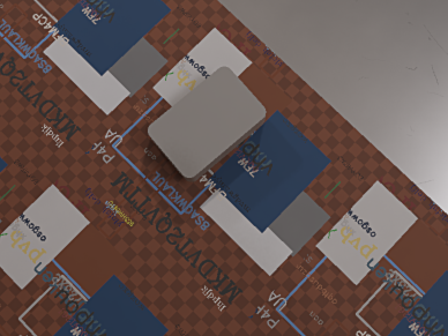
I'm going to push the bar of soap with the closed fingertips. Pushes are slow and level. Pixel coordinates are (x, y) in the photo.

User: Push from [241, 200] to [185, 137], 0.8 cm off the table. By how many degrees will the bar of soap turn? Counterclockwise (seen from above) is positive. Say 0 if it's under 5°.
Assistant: -33
